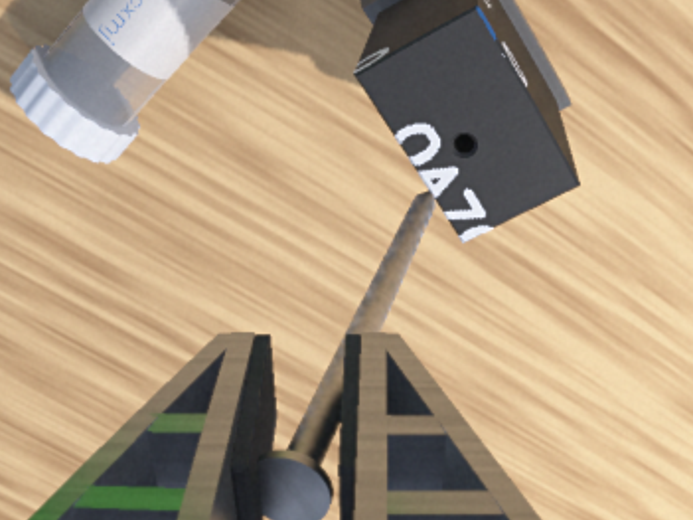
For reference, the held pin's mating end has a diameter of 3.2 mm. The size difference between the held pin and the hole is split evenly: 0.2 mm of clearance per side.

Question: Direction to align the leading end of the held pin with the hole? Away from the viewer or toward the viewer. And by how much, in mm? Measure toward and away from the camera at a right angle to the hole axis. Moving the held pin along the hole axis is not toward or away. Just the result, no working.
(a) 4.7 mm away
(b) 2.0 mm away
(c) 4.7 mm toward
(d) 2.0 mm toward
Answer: a
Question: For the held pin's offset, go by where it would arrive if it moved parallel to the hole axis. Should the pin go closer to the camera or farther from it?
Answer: Farther
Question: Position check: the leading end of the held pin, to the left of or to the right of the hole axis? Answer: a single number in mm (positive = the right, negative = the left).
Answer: -4.9
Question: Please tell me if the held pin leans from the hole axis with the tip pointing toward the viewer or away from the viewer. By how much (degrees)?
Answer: 2.9 deg away
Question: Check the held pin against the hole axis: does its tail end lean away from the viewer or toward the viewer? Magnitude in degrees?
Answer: 2.9 deg toward
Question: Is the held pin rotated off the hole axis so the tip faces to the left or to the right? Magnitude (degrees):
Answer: 7.4 deg right
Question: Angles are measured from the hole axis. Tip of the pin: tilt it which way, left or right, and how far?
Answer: 7.4° to the left
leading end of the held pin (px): (429, 191)
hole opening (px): (463, 145)
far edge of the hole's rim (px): (463, 154)
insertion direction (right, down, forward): [0.10, -0.58, 0.81]
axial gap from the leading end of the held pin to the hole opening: 31.9 mm
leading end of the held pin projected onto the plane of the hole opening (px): (436, 118)
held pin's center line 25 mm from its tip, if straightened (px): (421, 277)
